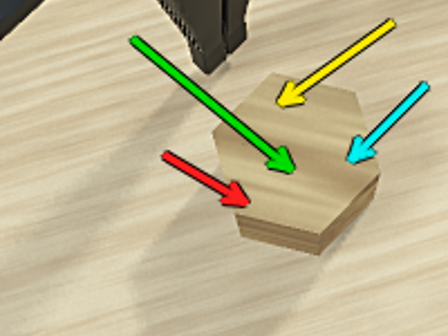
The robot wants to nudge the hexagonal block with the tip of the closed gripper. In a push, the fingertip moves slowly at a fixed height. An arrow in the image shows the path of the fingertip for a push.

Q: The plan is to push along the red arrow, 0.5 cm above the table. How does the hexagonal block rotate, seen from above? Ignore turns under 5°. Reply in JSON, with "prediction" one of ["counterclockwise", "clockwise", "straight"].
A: {"prediction": "counterclockwise"}
